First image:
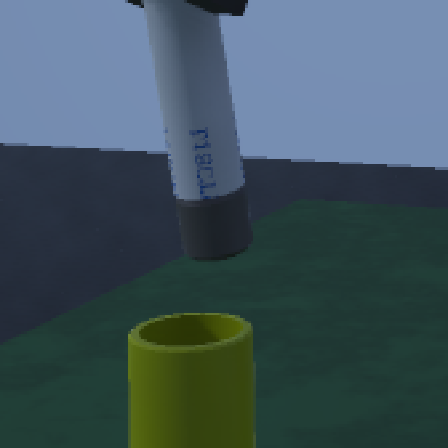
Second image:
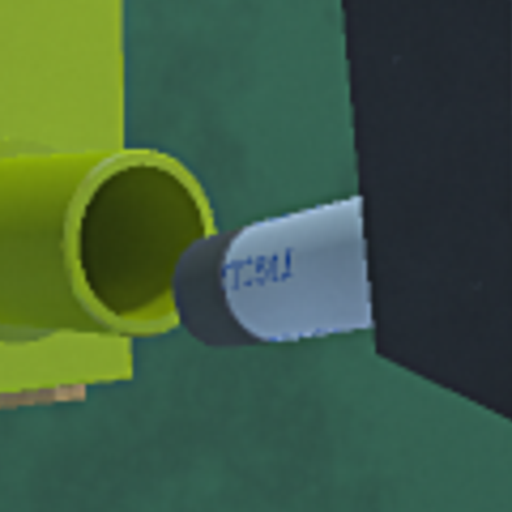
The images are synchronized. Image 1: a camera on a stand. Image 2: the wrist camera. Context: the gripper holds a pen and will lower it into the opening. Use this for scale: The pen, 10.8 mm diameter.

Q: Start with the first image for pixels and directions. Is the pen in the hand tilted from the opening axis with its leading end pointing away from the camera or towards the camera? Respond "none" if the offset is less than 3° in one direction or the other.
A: away

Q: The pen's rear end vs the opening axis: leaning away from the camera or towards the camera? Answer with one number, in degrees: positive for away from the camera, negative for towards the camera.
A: -6

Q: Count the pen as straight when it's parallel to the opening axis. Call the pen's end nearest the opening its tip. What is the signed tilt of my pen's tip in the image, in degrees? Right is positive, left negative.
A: 8°

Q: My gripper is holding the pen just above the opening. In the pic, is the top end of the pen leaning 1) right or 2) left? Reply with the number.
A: 2
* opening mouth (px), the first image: (190, 329)
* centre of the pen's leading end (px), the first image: (219, 250)
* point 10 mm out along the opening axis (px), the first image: (189, 264)
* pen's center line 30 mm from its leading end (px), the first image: (189, 60)
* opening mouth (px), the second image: (143, 243)
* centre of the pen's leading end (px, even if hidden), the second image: (216, 292)
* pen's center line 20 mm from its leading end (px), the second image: (338, 267)
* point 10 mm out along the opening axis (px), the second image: (203, 244)
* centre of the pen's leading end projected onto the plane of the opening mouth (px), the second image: (144, 289)
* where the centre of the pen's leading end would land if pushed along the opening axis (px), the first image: (221, 327)

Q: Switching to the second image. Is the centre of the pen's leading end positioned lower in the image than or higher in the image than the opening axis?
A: lower
